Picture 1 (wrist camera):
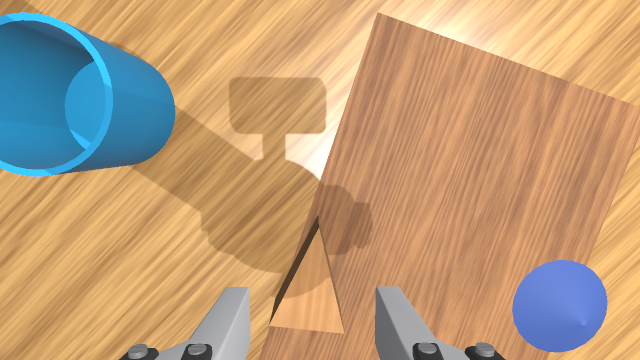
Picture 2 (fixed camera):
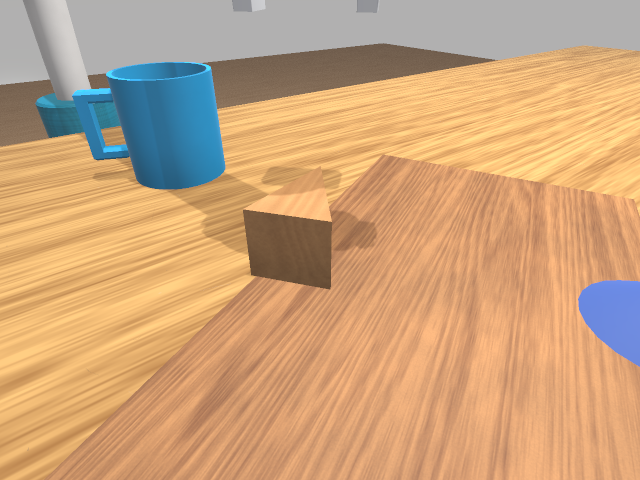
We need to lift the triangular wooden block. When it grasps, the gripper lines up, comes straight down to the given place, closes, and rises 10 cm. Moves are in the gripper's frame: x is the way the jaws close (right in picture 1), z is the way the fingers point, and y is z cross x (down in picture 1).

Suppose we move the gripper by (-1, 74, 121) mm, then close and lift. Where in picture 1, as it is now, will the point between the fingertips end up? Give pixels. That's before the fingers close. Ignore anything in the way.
(312, 339)

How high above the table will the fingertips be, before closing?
9 mm

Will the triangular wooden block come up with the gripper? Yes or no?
No

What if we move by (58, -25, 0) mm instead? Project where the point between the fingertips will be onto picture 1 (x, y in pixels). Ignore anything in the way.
(461, 253)

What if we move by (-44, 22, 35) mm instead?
(223, 326)

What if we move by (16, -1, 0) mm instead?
(354, 313)

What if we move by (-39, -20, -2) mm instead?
(210, 267)
